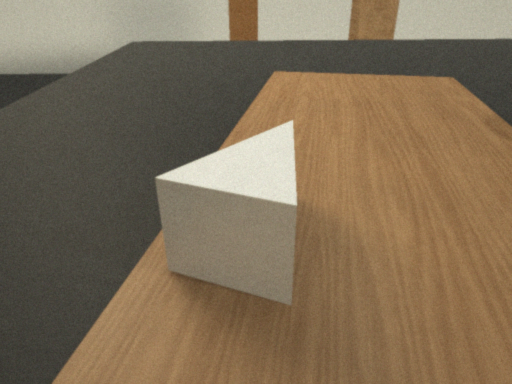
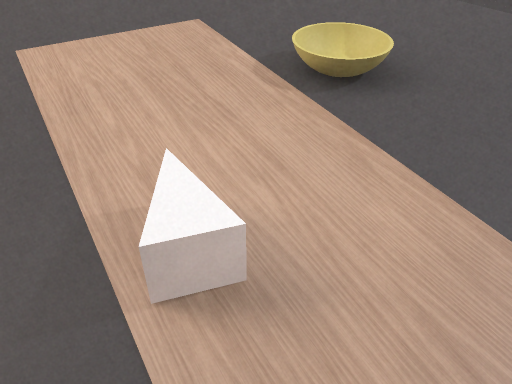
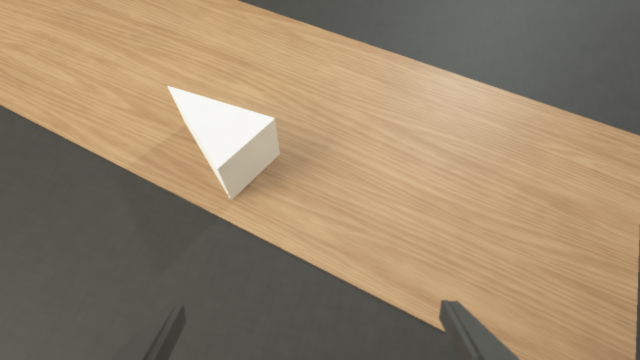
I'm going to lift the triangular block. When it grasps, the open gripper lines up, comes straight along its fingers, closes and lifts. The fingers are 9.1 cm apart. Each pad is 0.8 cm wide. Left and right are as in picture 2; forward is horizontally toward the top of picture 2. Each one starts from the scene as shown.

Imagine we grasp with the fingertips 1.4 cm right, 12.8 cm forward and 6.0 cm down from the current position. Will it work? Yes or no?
No

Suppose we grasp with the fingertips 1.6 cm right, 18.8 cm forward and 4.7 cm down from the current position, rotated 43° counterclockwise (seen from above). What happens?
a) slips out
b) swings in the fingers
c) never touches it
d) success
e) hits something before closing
c

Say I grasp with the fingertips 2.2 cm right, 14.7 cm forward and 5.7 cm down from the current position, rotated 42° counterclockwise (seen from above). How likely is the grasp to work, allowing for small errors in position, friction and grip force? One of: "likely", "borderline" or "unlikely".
unlikely

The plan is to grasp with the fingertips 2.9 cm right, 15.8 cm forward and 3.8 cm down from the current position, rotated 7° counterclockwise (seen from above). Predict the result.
The fingers miss it, and close on air.
